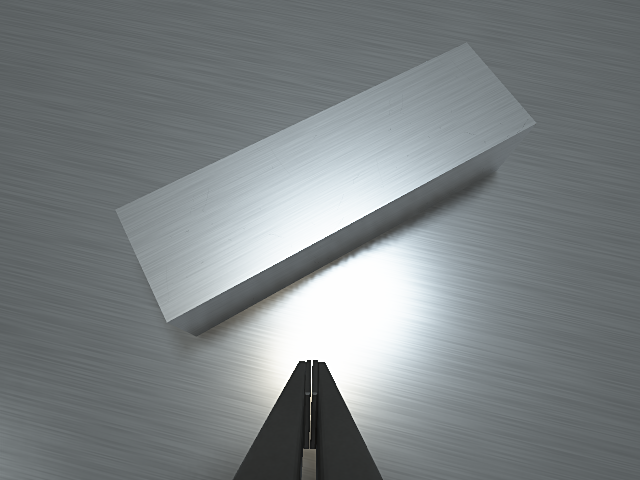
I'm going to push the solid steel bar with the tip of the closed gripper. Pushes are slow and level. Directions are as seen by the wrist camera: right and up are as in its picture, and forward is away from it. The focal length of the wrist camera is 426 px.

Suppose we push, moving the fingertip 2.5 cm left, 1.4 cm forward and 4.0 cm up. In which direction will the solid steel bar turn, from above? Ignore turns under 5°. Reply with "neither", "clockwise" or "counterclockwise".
clockwise

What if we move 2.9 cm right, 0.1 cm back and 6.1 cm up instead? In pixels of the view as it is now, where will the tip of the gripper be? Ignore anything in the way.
[405, 187]

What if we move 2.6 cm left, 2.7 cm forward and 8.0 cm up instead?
[244, 145]
